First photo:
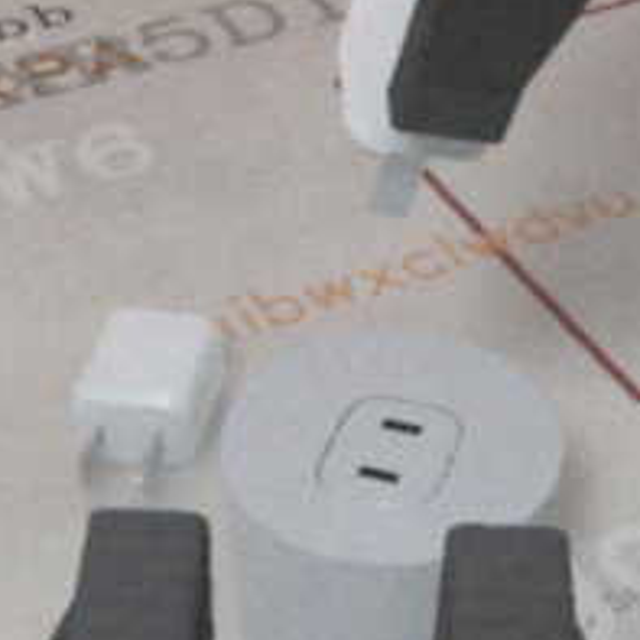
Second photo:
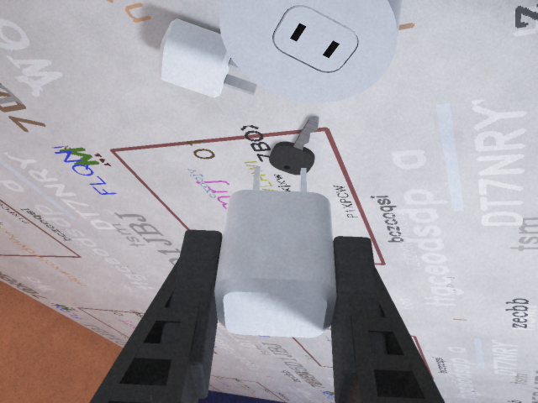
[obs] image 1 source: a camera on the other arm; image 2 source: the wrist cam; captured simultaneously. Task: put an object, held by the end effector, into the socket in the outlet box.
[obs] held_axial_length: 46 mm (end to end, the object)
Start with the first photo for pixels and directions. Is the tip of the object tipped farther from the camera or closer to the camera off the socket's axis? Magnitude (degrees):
9 degrees farther
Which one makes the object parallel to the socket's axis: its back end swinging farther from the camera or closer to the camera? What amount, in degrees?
9 degrees farther
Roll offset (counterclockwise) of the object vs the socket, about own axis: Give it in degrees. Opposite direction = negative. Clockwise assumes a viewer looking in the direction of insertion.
24
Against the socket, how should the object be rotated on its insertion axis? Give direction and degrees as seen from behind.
Clockwise 24°
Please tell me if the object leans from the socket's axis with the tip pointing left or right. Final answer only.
Left
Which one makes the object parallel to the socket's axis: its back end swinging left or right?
Left
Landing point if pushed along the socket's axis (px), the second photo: [313, 43]
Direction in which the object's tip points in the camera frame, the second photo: [0.04, -0.70, 0.71]
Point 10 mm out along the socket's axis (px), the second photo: [309, 61]
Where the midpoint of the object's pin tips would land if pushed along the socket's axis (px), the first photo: [383, 449]
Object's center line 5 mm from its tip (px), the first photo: [390, 159]
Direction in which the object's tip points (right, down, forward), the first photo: [-0.21, 0.61, 0.76]
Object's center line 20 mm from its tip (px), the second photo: [278, 227]
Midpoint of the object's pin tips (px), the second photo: [280, 174]
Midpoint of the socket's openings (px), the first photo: [390, 450]
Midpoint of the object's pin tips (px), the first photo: [381, 184]
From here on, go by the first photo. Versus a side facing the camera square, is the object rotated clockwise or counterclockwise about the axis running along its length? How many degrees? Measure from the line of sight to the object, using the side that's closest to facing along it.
17 degrees counterclockwise
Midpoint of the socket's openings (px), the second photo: [314, 41]
